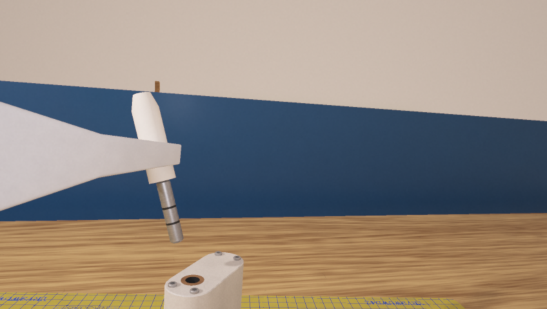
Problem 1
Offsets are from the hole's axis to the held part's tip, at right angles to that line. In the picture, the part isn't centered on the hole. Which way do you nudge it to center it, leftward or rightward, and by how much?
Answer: Rightward, 8 mm
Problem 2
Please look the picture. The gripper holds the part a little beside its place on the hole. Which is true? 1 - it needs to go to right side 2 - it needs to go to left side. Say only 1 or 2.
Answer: 1
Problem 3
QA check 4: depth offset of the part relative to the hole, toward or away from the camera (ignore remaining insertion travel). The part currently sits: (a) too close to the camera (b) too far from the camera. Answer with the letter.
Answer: b
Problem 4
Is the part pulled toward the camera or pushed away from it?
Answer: pushed
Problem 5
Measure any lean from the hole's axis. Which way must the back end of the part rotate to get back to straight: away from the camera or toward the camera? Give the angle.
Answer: Toward the camera, 8°
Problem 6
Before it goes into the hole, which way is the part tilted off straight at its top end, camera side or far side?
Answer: Far side
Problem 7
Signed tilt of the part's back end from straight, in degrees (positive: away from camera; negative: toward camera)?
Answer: +8°
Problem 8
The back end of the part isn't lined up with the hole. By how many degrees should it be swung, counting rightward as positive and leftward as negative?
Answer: +15°
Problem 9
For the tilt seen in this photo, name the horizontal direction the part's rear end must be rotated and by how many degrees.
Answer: Right, 15°
